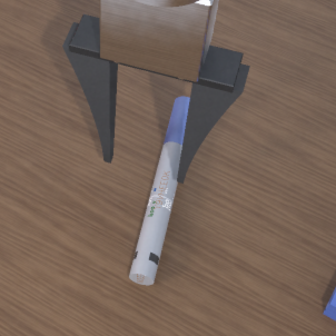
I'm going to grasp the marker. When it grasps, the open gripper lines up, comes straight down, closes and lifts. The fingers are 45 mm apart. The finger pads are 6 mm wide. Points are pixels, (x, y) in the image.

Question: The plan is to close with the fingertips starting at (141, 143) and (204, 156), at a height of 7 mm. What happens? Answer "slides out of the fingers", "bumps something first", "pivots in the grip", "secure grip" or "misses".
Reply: secure grip
